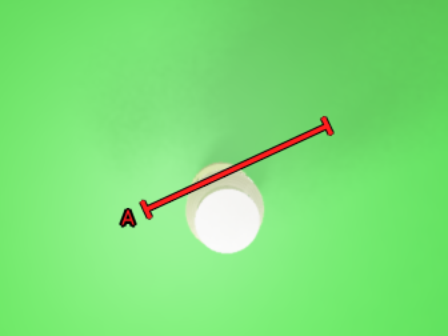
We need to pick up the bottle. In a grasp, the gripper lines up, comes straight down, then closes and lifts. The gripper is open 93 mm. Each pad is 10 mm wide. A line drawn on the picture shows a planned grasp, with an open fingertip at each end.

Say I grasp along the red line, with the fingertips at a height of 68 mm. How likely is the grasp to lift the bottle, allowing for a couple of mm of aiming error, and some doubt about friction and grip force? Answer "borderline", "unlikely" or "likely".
unlikely
